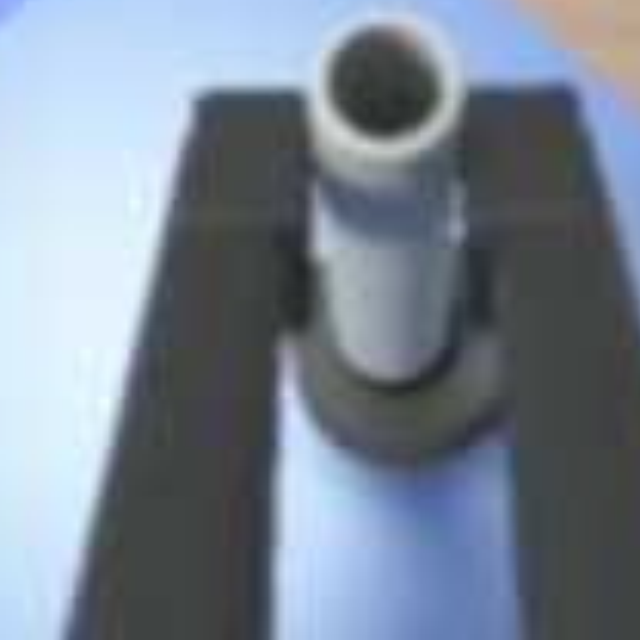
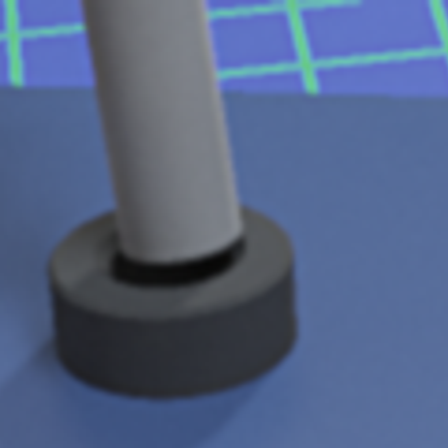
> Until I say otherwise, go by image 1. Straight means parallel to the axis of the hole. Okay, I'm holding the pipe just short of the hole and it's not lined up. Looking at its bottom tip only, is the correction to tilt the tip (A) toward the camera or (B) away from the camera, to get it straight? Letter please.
A
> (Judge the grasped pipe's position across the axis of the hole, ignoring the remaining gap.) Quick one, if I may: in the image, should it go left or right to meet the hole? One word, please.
right
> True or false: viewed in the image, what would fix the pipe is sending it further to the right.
True
